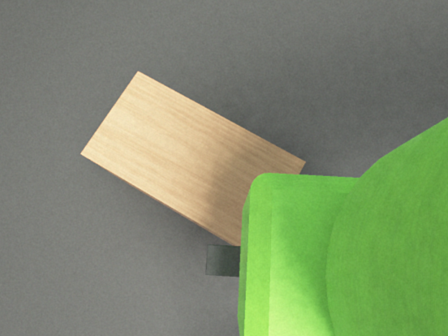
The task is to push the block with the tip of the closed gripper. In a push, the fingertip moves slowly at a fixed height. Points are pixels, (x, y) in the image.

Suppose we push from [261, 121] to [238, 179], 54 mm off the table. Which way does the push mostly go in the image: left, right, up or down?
down

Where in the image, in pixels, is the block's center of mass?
[198, 172]

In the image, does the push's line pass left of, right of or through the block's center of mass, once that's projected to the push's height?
Right of it

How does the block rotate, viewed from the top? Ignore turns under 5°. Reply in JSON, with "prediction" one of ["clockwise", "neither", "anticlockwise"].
{"prediction": "clockwise"}
